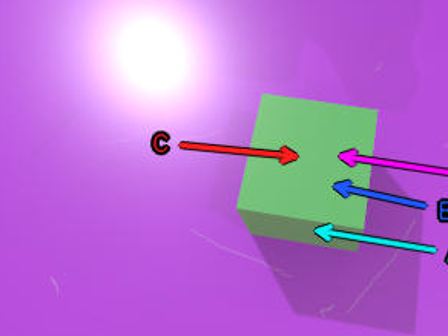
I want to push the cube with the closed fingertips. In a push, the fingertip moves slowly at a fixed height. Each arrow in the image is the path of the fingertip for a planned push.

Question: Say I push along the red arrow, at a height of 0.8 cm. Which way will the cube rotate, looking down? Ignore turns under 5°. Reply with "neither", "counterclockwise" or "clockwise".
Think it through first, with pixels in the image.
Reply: The push goes from (181, 145) to (295, 156).
In the image, it goes mostly right.
The center of mass is at (311, 175). Projected to the push's height, it's at (311, 185).
The push's line passes above the center of mass.
Pushing right, above the center of mass, turns it clockwise.
Answer: clockwise
